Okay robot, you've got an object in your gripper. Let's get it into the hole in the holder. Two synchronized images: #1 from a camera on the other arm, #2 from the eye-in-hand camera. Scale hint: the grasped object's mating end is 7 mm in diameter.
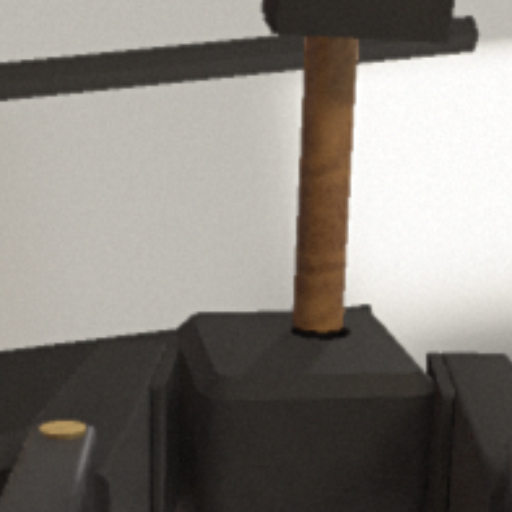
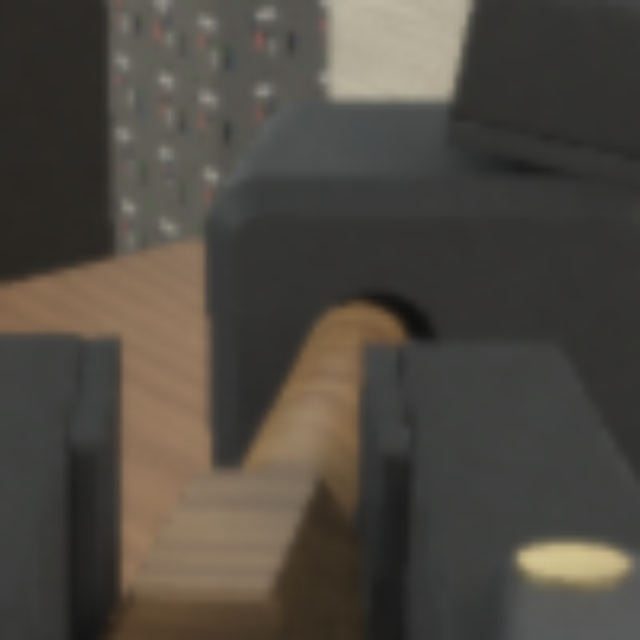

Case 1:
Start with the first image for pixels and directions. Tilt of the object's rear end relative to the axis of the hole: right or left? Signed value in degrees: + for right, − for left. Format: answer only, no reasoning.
0
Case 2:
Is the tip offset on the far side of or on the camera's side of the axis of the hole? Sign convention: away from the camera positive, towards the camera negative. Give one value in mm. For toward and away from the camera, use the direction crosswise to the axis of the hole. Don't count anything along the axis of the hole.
+1.2
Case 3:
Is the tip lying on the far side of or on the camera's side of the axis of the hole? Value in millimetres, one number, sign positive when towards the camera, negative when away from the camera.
-1.2
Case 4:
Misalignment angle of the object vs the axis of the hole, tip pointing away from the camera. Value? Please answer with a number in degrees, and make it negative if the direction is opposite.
-1
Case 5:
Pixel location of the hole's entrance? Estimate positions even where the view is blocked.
(320, 330)
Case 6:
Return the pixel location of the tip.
(317, 326)
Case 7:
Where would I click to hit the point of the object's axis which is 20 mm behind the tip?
(324, 181)
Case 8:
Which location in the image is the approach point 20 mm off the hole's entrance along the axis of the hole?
(327, 184)
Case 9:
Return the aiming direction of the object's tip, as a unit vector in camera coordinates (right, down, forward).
[-0.04, 0.95, 0.32]
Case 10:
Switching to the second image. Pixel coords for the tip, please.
(359, 353)
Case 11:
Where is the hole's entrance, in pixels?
(378, 351)
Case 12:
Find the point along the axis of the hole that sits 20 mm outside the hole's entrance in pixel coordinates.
(349, 431)
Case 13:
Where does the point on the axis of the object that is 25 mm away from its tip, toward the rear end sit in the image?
(313, 455)
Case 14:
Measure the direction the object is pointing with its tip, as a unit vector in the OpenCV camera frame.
[0.14, -0.24, 0.96]
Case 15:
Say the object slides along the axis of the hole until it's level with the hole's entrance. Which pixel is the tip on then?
(359, 352)
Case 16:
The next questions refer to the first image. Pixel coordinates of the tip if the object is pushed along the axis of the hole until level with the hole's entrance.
(317, 327)
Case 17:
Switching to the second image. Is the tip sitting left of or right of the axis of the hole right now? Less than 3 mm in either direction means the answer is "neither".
neither
